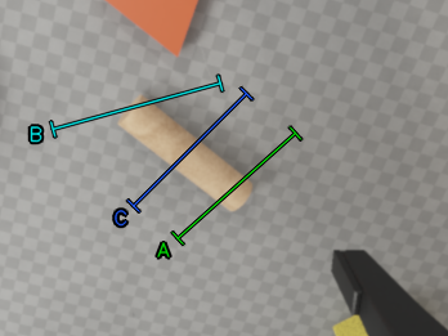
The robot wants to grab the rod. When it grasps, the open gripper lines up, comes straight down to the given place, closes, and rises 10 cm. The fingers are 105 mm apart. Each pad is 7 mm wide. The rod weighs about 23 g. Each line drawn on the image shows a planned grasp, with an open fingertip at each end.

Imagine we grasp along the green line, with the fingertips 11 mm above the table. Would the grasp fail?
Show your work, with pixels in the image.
Open fingertips: [177, 238] and [295, 133]
Way in: clear.
The fingers overlap it by 12 mm from their tips.
Width at the pads: 22 mm
Once gripped, the pads press on it about 5° from head-on.
Weight: about 23 g
Center of mass: [186, 154], 39 mm horizontally from the middle of where it's gripped
The pads can hold that.
Answer: No.
